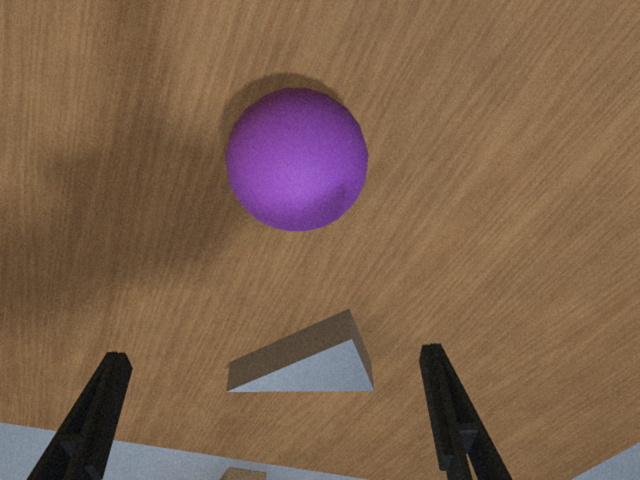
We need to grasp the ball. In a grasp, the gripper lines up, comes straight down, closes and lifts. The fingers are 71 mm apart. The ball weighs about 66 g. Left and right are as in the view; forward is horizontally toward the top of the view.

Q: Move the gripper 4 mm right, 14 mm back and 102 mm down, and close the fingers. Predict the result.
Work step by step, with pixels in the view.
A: Open fingertips: (209, 162) and (383, 159)
Their height above the table: 36 mm
Way in: clear.
The fingers overlap it by 23 mm from their tips.
Width at the pads: 56 mm
Once gripped, the pads press on it about 10° from head-on.
Weight: about 66 g
Center of mass: (297, 161), 5 mm horizontally from the middle of where it's gripped
The pads can hold that.
Answer: It's held firmly, and lifts cleanly.
